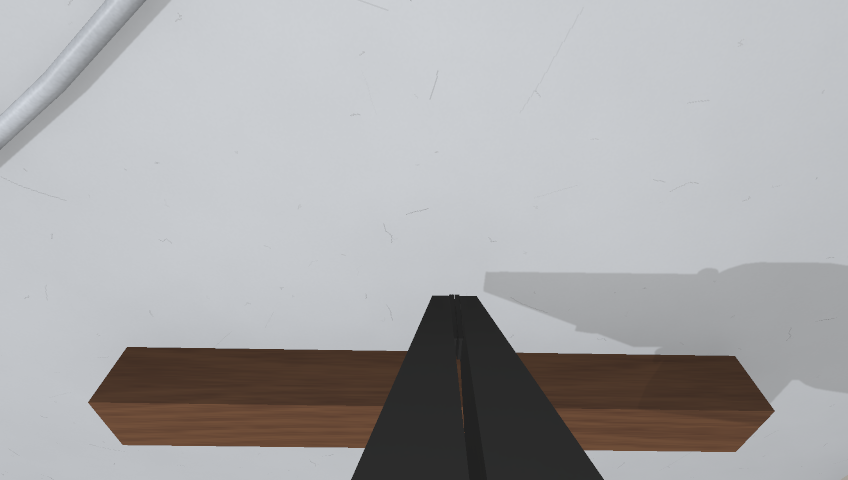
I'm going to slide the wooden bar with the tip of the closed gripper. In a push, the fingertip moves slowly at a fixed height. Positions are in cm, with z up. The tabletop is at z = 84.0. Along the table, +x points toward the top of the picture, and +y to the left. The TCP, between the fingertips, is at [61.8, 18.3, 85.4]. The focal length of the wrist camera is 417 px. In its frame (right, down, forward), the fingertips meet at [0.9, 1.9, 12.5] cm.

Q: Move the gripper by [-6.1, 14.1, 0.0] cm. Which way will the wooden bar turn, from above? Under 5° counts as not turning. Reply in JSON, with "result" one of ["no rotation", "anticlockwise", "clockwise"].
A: {"result": "anticlockwise"}

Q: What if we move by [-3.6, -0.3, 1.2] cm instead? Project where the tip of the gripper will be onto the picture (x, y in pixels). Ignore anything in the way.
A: [459, 407]

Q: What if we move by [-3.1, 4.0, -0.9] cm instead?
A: [338, 347]
